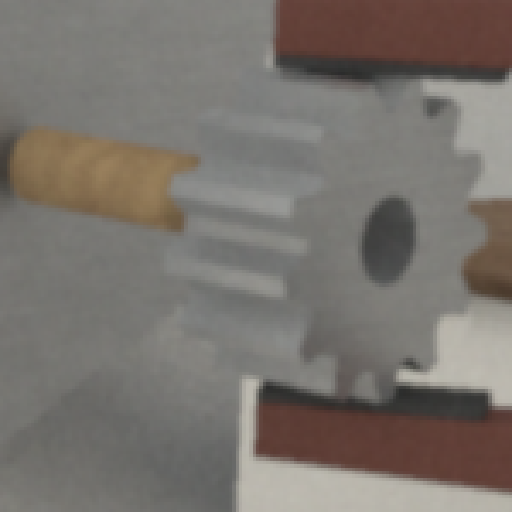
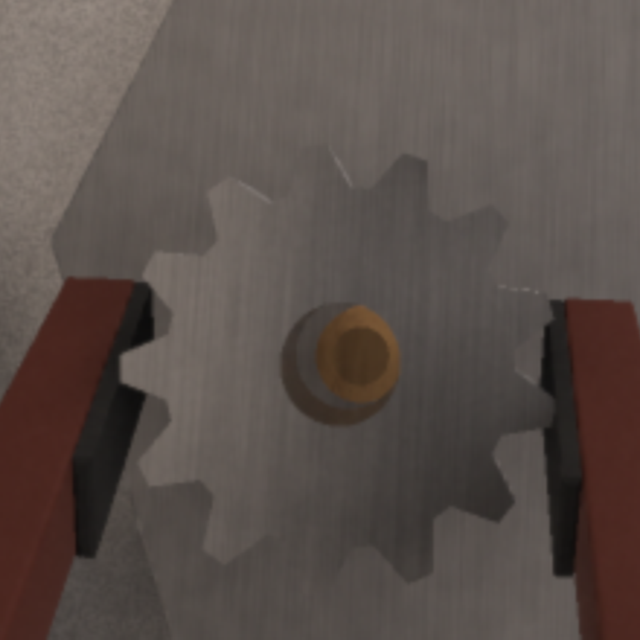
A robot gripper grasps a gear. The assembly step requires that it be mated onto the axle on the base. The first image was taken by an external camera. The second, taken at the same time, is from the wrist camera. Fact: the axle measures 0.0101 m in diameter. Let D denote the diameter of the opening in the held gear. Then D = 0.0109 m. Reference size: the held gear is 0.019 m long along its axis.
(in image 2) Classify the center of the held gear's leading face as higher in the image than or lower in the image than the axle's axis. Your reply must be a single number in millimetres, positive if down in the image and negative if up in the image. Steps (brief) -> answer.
Leading end at (349, 353), axle at (360, 356)
Gap along the axis ≈ 12.2 mm
Pushed straight on, it lands at (354, 347)
Its miss has a component of 8.4 px up in the image
Scale that way ≈ 9.42 px/mm
Offset = 8.4 / 9.42 = 0.9 mm
So: -0.9
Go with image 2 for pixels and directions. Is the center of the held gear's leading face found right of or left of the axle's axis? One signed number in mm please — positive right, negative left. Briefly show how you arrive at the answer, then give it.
Leading end at (349, 353), axle at (360, 356)
Gap along the axis ≈ 12.2 mm
Pushed straight on, it lands at (354, 347)
Its miss has a component of 6.2 px left
Scale that way ≈ 9.13 px/mm
Offset = 6.2 / 9.13 = 0.7 mm
So: -0.7
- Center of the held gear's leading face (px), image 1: (268, 217)
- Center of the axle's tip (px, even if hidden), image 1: (198, 196)
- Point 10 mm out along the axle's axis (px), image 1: (259, 208)
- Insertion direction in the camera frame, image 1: [-0.70, -0.12, 0.70]
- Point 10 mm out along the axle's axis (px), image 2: (357, 361)
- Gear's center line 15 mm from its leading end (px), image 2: (342, 361)
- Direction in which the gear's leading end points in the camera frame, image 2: [-0.02, 0.21, 0.98]
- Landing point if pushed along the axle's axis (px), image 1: (193, 202)
